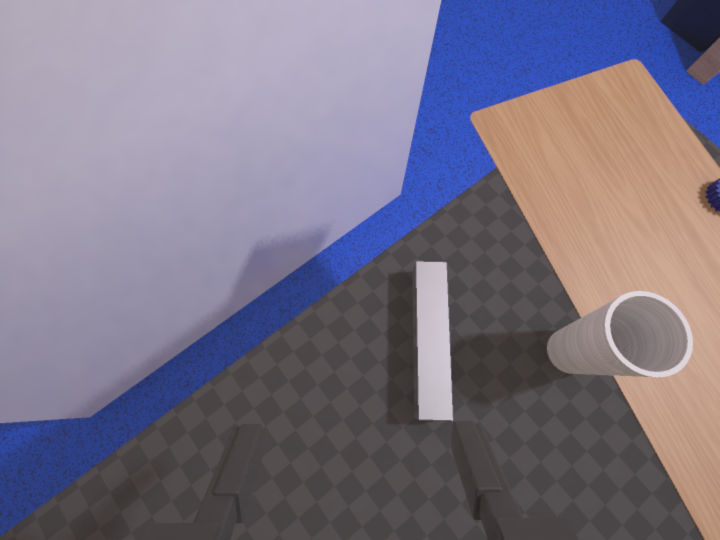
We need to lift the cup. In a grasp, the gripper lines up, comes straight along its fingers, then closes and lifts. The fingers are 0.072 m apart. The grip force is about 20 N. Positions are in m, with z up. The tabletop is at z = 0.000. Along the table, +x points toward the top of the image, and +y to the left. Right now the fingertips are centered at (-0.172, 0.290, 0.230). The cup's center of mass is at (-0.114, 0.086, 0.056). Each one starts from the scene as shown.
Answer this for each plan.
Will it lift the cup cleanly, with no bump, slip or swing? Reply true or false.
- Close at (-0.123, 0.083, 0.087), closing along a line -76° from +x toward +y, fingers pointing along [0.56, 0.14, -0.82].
true
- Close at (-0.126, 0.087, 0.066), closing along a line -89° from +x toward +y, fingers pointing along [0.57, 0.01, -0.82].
true
